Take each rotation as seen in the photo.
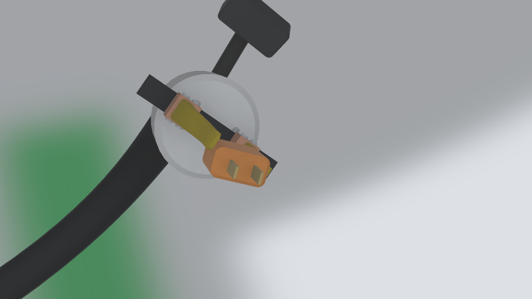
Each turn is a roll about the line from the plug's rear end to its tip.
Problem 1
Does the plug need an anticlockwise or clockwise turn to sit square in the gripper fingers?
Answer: Clockwise
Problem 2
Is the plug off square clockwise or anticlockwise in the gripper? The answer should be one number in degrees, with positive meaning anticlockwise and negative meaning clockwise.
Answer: 20
